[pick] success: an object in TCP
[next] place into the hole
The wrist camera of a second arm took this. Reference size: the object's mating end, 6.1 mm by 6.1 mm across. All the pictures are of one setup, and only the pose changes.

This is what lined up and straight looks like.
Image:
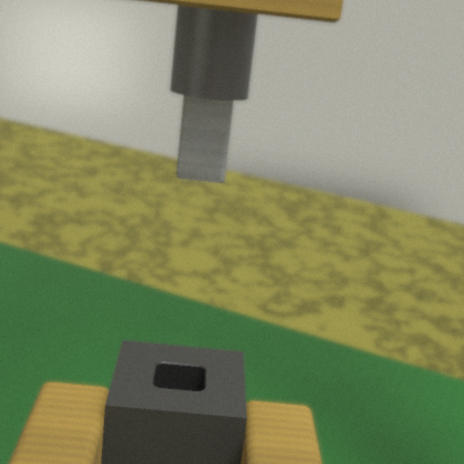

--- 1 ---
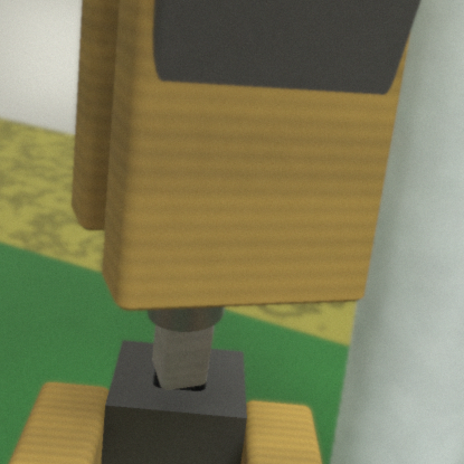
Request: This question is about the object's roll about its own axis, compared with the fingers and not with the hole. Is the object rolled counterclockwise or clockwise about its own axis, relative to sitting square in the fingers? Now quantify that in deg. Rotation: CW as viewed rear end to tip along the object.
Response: 0°

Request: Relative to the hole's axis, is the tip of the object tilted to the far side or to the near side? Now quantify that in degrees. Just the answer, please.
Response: far side, 15°

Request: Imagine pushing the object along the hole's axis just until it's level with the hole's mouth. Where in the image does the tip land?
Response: (176, 393)

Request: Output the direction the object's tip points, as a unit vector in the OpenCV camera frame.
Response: [-0.12, 0.83, 0.54]

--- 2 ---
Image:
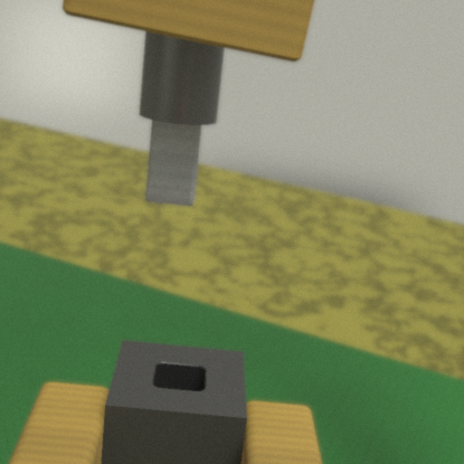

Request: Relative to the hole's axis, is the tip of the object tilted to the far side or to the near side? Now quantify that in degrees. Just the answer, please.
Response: 0°

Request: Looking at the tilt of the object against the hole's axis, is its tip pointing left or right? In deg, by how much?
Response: 0°

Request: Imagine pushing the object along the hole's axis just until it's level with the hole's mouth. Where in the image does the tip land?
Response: (154, 374)

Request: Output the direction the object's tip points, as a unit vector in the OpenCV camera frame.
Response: [-0.11, 0.95, 0.30]

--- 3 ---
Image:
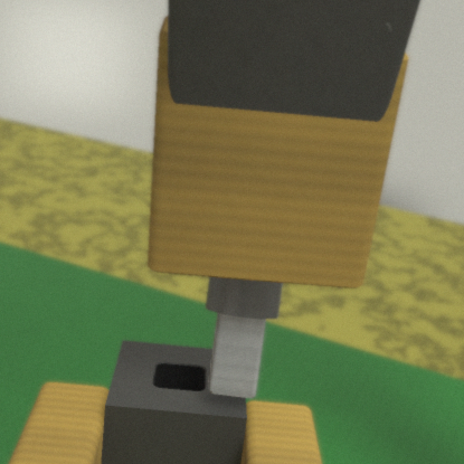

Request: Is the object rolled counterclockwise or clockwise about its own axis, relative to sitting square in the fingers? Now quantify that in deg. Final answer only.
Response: clockwise, 1°

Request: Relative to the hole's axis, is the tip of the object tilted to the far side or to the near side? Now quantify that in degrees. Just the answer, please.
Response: near side, 16°

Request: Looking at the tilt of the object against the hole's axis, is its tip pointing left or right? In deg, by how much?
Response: left, 1°

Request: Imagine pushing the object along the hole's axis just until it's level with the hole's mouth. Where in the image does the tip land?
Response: (229, 401)

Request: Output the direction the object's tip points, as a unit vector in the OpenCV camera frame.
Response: [-0.13, 0.99, 0.03]

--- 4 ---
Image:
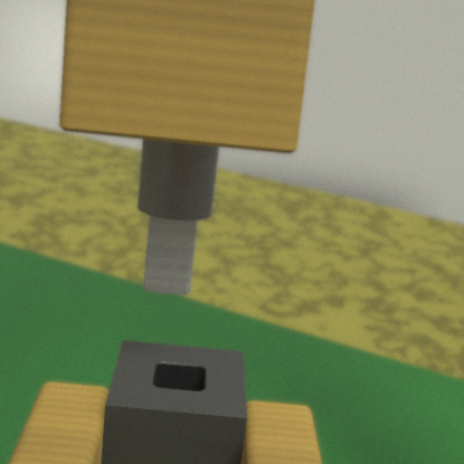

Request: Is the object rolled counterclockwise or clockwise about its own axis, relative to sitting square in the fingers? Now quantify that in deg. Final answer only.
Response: 0°

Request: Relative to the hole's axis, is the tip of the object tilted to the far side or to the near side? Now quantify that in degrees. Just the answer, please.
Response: 0°

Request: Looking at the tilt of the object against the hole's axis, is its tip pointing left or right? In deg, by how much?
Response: 0°

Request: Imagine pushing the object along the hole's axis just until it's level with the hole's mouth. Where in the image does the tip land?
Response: (159, 374)

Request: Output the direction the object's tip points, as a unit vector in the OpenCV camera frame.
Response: [-0.11, 0.95, 0.30]

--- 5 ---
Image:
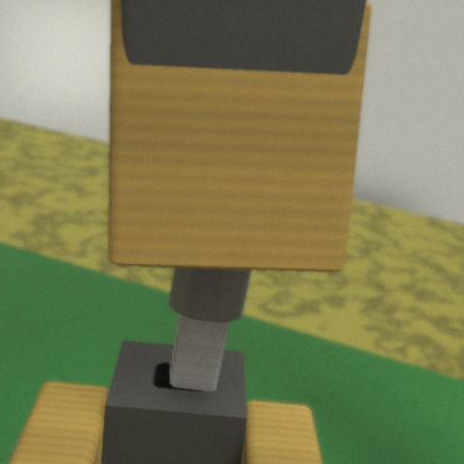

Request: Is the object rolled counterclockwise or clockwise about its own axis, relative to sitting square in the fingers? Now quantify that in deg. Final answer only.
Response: 0°

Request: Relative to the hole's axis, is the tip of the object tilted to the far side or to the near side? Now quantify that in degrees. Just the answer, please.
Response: far side, 2°

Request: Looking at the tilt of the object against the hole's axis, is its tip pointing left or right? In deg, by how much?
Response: left, 4°

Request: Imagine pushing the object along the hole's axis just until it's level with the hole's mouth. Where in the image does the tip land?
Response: (190, 393)

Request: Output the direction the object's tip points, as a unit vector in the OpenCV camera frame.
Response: [-0.18, 0.93, 0.33]

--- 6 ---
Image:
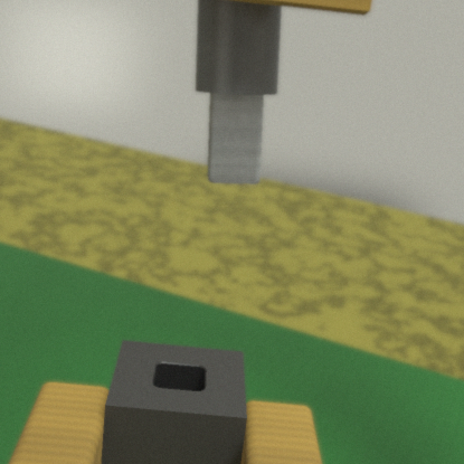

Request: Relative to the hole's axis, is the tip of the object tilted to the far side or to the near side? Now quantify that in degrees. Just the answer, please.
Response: near side, 5°

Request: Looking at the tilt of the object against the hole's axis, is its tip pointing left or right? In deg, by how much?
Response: right, 4°

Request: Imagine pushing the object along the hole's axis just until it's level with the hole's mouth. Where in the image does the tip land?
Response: (207, 400)

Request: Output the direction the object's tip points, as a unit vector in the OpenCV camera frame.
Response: [-0.04, 0.98, 0.21]
